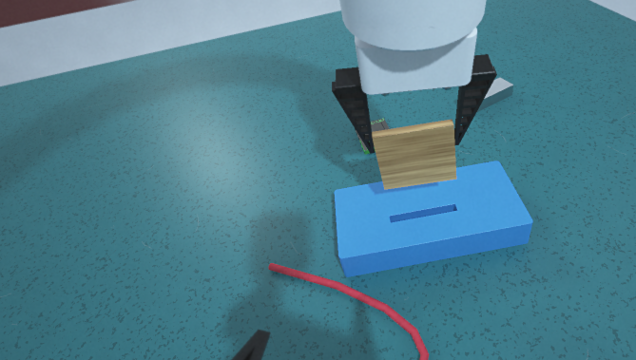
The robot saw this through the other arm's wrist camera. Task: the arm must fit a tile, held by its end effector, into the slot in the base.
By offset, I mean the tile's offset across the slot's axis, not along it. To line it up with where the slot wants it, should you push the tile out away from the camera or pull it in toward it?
Pull in

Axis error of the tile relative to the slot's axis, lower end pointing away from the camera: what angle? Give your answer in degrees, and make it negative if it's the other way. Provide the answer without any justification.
0.8

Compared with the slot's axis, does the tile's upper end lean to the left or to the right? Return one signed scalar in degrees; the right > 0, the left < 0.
-3.2

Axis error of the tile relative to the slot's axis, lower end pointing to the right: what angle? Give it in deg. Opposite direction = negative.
3.2

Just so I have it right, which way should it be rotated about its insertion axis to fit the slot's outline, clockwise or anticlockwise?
Anticlockwise

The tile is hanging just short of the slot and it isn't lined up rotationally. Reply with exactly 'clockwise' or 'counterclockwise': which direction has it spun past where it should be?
clockwise

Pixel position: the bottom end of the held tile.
(419, 181)

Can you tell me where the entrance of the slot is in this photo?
(423, 213)

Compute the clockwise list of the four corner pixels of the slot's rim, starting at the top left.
(389, 215), (455, 203), (457, 210), (390, 222)

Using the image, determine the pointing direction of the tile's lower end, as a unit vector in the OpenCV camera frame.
[0.17, 0.74, 0.65]

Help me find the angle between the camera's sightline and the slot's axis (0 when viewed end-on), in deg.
39.1 deg

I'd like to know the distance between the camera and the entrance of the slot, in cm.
32.3 cm

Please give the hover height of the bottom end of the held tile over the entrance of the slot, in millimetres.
35 mm

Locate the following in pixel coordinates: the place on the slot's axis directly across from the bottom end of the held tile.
(421, 183)

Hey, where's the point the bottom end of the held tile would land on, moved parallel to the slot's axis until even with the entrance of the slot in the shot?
(421, 210)
